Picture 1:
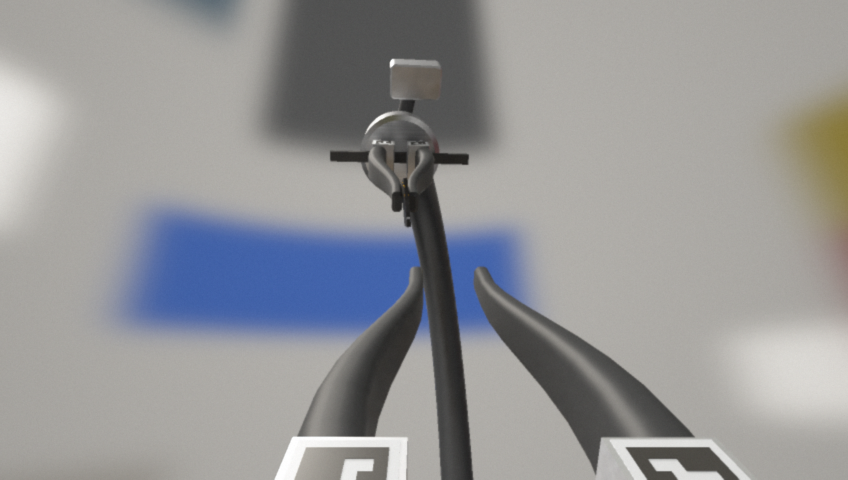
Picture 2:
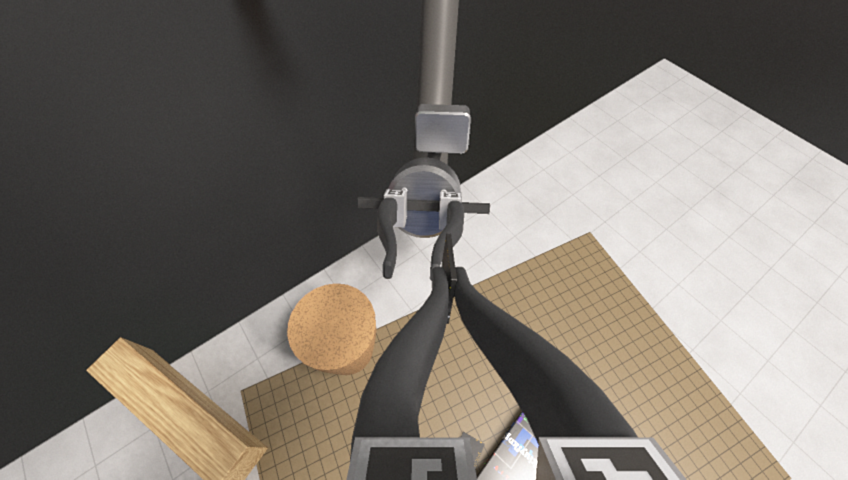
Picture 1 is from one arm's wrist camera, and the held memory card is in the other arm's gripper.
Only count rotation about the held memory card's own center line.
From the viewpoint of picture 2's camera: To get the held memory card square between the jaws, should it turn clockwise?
No

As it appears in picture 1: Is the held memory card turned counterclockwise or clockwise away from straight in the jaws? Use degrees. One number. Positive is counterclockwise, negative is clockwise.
+5
